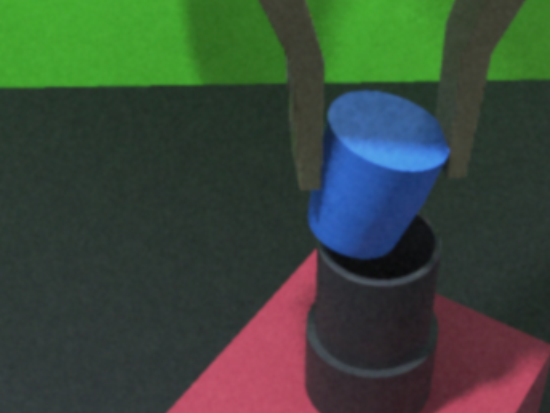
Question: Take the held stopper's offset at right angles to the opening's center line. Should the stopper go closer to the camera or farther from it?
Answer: Farther
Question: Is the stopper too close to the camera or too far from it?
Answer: Too close
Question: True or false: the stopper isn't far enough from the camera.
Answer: True
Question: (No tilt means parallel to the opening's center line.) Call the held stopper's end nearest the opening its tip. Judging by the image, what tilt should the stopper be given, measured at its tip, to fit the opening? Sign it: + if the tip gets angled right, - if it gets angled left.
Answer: 13°
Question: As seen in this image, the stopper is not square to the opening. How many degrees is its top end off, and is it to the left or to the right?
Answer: 13 degrees, to the right
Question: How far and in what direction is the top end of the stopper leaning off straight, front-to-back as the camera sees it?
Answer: 3° away from the camera
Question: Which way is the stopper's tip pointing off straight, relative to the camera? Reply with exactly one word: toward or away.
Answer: toward
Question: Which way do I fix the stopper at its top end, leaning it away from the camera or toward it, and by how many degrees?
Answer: Toward the camera, 3°
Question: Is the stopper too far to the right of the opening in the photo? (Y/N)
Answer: N
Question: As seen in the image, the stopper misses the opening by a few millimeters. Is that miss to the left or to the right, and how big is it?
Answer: To the left, 6.0 mm
